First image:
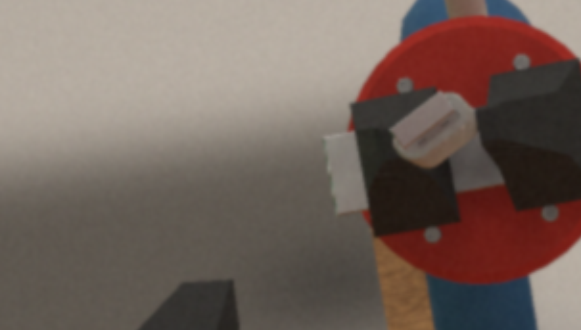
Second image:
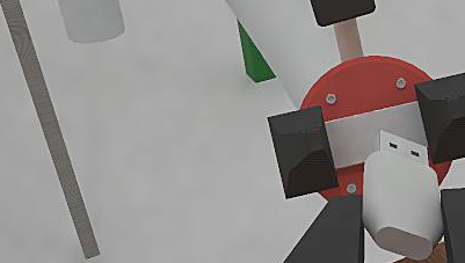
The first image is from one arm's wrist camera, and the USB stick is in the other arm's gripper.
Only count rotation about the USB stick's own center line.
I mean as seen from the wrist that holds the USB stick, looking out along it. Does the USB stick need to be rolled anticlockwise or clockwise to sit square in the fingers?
Anticlockwise
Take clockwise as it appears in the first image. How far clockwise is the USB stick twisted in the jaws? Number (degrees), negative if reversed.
-26
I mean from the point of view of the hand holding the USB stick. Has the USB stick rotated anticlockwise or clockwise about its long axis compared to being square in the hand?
Clockwise
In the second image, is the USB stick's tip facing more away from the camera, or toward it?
Away
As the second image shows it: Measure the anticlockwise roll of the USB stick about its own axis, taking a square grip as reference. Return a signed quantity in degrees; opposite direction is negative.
-26
